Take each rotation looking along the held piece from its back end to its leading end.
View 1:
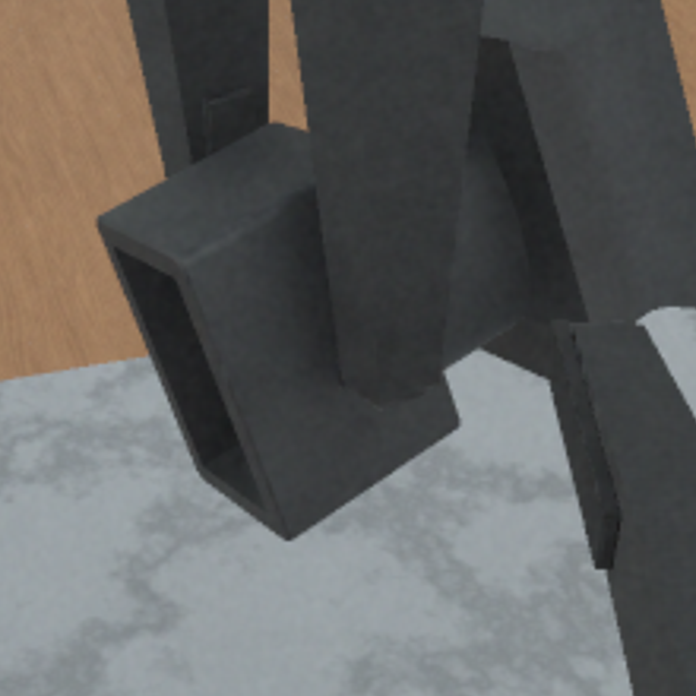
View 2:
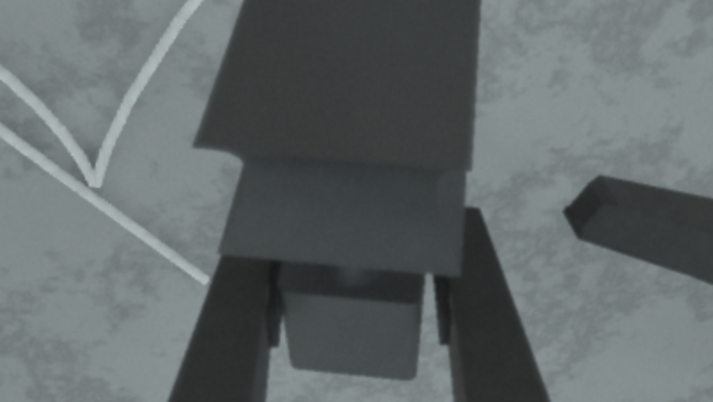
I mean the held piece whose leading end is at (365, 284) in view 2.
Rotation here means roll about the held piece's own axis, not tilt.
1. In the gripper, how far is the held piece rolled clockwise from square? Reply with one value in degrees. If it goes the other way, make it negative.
7.7
